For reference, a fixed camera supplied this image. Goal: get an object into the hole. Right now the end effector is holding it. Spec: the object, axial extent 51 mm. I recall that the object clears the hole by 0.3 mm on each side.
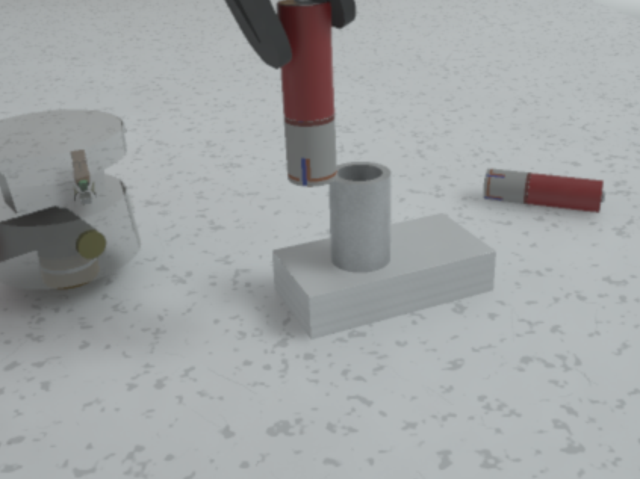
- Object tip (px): (312, 178)
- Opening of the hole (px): (359, 172)
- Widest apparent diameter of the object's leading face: 50 px
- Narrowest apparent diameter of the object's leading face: 19 px
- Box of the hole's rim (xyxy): [336, 164, 382, 181]
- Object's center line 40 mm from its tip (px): (305, 39)
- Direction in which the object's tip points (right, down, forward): [0.03, 0.91, 0.41]
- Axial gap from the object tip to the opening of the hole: 9.5 mm
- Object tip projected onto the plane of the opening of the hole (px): (313, 208)
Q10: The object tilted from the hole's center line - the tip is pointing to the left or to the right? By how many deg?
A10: Right, 1°
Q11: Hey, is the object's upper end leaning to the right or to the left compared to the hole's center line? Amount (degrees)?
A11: Left, 1°
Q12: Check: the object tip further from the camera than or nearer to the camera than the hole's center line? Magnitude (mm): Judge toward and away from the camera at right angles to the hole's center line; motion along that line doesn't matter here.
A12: Nearer, 27.3 mm
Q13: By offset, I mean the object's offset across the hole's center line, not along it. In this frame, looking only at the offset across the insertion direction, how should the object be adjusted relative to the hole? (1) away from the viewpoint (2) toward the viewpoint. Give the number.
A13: 1
